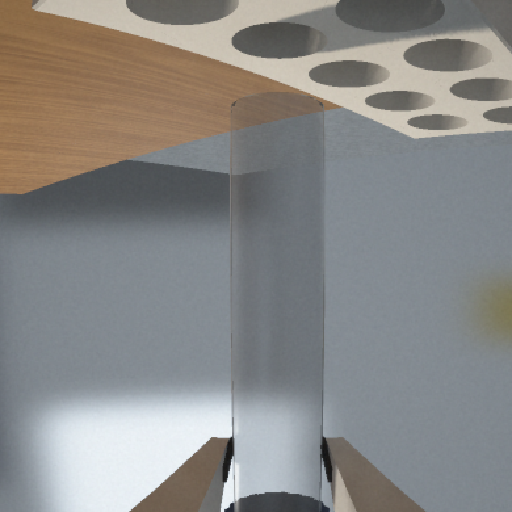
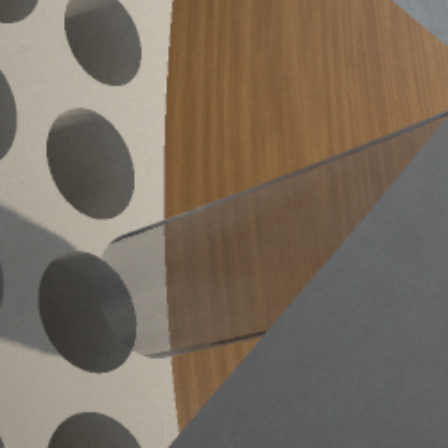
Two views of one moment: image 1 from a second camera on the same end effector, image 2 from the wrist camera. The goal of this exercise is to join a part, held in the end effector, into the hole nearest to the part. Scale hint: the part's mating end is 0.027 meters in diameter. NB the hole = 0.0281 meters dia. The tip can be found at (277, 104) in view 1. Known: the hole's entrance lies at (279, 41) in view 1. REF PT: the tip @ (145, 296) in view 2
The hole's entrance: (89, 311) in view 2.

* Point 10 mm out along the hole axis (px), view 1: (279, 72)
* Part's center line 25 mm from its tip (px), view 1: (277, 187)
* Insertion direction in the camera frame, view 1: [0.00, -0.99, -0.16]
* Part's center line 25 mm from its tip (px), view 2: (223, 273)
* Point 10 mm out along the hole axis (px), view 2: (114, 305)
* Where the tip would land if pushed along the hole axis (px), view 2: (94, 309)
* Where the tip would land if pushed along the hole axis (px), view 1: (277, 43)
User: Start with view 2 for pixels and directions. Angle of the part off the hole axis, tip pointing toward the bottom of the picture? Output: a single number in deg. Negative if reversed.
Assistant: 0
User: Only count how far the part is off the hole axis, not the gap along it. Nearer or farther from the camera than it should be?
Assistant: farther
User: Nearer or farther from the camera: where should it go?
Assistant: nearer
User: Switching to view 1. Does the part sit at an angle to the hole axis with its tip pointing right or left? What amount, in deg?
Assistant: 0°
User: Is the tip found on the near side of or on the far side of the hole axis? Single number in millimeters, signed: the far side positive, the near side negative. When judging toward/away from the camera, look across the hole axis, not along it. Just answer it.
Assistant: +1.5
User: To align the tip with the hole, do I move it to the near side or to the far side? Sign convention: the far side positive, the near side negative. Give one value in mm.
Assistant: -1.5
